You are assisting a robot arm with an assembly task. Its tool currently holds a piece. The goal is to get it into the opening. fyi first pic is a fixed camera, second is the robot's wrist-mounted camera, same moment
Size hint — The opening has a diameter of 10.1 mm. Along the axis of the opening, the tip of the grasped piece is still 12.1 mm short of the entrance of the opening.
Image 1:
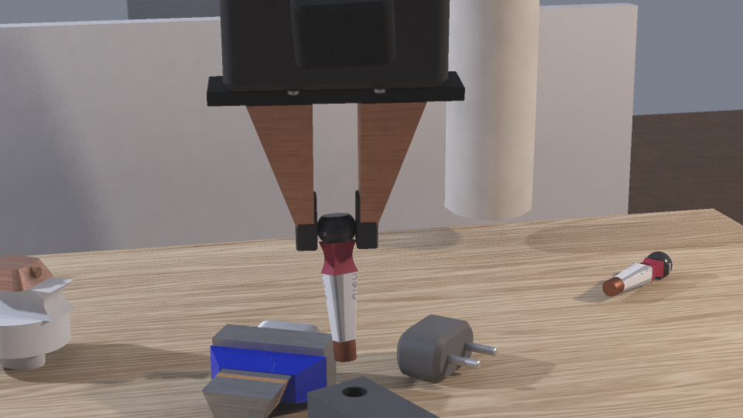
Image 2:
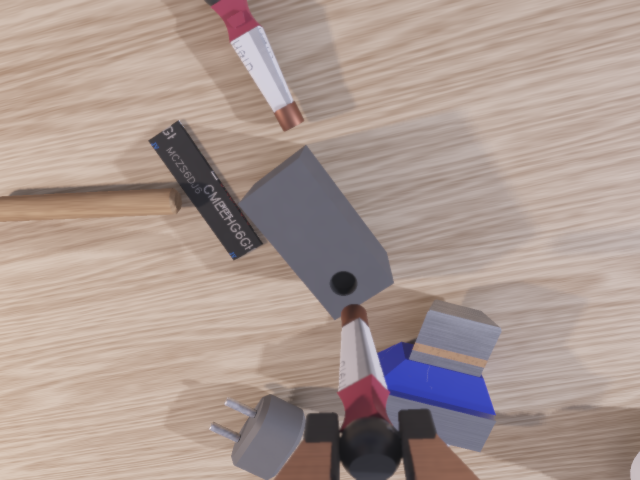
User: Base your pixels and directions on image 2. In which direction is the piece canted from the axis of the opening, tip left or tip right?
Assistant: Left
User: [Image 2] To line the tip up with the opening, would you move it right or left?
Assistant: Left
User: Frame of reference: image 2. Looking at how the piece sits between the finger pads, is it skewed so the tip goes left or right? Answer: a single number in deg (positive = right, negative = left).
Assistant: -3
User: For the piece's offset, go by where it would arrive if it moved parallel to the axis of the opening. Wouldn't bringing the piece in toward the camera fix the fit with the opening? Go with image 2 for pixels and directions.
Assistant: Yes
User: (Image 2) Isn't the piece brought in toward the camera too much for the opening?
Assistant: No
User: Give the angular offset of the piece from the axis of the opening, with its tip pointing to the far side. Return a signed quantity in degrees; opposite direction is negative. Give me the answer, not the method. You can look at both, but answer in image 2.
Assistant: -8
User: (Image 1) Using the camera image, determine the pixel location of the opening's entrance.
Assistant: x=354, y=391
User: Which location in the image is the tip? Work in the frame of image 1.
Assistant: x=345, y=359
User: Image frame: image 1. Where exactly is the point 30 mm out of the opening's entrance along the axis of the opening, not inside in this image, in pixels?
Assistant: x=353, y=325
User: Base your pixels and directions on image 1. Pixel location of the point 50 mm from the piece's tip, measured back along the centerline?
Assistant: x=337, y=243
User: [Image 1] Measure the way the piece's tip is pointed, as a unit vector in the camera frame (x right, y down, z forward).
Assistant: [0.06, 0.99, 0.13]
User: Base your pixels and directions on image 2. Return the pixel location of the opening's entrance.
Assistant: x=343, y=283
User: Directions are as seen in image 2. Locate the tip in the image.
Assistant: x=353, y=313
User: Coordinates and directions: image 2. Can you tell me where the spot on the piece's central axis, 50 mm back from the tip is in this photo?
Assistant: x=367, y=427
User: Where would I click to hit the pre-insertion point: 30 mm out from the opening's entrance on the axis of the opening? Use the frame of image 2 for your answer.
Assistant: x=343, y=323
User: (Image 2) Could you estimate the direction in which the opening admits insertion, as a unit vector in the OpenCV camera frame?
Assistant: [0.05, -0.35, 0.93]
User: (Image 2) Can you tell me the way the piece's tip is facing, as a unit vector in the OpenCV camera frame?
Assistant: [-0.01, -0.48, 0.88]
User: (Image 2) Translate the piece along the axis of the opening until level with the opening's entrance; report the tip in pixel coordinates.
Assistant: x=353, y=298
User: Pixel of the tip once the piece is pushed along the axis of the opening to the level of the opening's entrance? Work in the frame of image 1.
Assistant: x=345, y=385
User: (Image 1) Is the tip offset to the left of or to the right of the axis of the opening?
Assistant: Left
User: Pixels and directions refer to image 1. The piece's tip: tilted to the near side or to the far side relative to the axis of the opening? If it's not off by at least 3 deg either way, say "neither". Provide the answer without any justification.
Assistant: Near side
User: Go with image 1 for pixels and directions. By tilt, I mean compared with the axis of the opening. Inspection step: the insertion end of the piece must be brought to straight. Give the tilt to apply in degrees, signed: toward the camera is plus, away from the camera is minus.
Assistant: -8°
